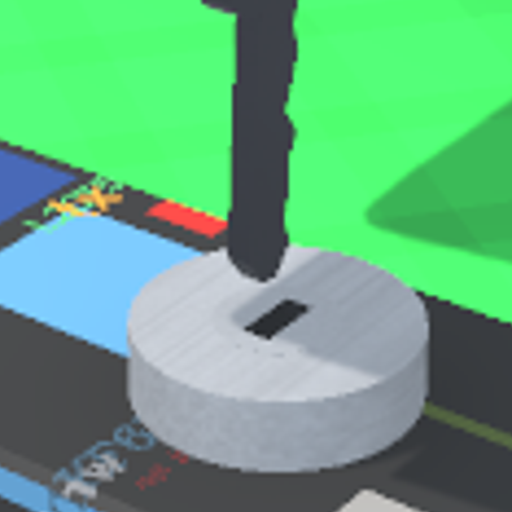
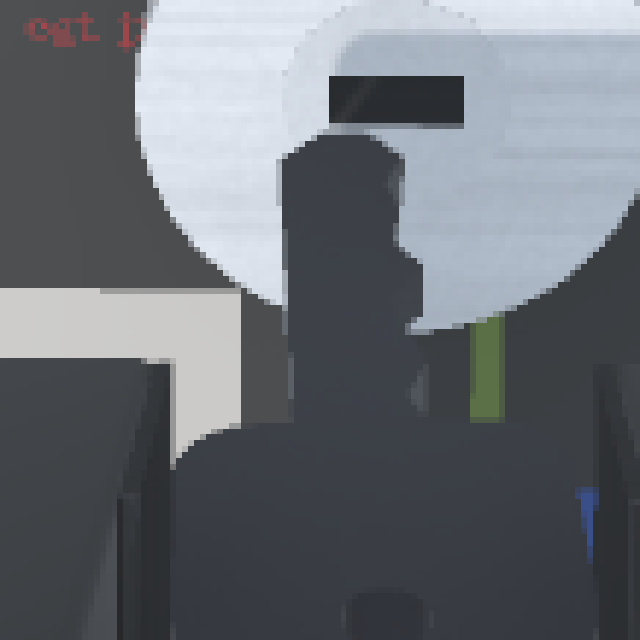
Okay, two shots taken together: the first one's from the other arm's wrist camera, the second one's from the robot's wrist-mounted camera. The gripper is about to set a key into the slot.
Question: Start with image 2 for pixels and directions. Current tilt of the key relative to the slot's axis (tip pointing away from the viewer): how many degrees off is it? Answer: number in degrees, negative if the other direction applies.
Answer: 0.1
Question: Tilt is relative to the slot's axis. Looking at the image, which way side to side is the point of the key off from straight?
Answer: Left
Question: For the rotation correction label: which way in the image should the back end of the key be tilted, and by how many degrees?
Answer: Left, 3.2°
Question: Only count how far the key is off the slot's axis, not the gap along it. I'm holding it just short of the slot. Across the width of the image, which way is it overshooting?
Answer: To the left.
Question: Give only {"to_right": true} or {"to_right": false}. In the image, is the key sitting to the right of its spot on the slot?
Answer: {"to_right": false}
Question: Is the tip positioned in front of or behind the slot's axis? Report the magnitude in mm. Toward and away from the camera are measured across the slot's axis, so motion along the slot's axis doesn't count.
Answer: in front, 0.2 mm
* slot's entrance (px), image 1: (277, 319)
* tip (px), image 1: (259, 275)
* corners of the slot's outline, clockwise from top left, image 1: (241, 330), (286, 298), (312, 308), (268, 340)
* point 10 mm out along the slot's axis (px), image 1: (278, 231)
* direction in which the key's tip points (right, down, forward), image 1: [-0.02, 0.90, 0.42]
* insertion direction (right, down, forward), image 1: [0.01, 0.89, 0.46]
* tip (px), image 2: (344, 153)
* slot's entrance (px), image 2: (397, 101)
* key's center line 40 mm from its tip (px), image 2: (381, 596)
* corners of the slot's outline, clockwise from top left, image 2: (329, 75), (464, 76), (464, 127), (329, 126)
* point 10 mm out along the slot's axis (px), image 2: (397, 189)
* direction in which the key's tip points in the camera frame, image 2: [-0.04, -0.29, 0.96]
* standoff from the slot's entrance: 6.4 mm
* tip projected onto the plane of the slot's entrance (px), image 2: (345, 98)
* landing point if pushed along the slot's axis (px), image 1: (258, 331)
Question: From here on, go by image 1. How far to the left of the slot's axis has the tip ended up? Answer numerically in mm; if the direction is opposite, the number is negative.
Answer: 1.9
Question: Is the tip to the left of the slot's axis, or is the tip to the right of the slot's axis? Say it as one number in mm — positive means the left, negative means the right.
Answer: 1.9
